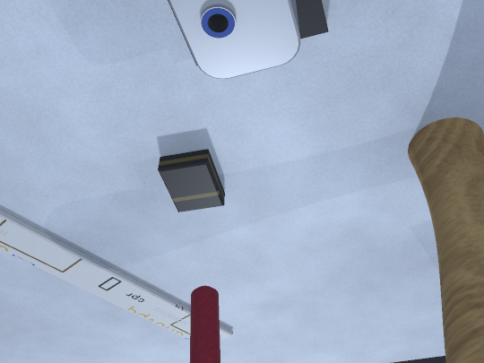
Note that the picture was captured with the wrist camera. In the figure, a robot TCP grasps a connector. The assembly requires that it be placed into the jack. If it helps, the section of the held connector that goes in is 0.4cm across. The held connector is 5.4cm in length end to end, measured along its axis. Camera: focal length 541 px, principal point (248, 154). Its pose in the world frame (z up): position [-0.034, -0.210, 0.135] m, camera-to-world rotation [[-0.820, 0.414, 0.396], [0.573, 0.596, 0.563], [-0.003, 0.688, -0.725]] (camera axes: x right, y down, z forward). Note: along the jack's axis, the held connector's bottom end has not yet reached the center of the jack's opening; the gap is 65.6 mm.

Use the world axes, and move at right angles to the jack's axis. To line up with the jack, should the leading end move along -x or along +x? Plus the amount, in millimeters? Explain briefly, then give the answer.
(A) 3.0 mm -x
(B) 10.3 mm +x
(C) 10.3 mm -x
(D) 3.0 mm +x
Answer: Move right ≈ -1.4 mm, along [-0.76, 0.66, 0.00]
Move farther from the camera ≈ -6.1 mm, along [0.66, 0.76, 0.00]
x: -1.4 × -0.76 + -6.1 × 0.66 = -3.0 mm
=> A
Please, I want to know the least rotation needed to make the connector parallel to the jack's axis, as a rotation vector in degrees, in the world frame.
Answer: [-1, 6, 0]
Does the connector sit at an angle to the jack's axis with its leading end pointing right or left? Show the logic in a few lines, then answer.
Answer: Leading end at (204, 291)
10 mm back along its center line: (205, 354)
If it were straight, that would be at (200, 357)
The difference has a component of 4.8 px right
At about 7.59 px/mm, that's 4.8 / 7.59 = 0.6 mm
Its back end leans asin(0.6 / 10) = 3° that way, so its leading end points left
=> Left
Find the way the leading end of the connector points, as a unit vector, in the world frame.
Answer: [0.10, 0.02, -0.99]
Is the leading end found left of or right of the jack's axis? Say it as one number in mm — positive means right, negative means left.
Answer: 1.4
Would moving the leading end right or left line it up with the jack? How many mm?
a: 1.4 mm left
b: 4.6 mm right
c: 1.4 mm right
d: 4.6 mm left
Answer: a
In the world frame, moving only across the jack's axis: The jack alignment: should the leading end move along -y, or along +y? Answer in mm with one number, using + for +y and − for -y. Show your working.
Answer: Move right ≈ -1.4 mm, along [-0.76, 0.66, 0.00]
Move farther from the camera ≈ -6.1 mm, along [0.66, 0.76, 0.00]
y: -1.4 × 0.66 + -6.1 × 0.76 = -5.6 mm
=> -5.6
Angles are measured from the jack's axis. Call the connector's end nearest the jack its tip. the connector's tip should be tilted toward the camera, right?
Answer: yes
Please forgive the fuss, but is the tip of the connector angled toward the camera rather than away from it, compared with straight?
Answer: No
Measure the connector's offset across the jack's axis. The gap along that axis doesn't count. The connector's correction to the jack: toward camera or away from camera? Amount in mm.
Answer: Toward camera, 6.1 mm.
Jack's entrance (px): (218, 23)
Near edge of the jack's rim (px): (218, 13)
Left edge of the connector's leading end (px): (195, 291)
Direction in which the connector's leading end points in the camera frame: [-0.07, -0.63, 0.77]
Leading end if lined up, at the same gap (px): (197, 267)
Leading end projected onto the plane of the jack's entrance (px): (222, 46)
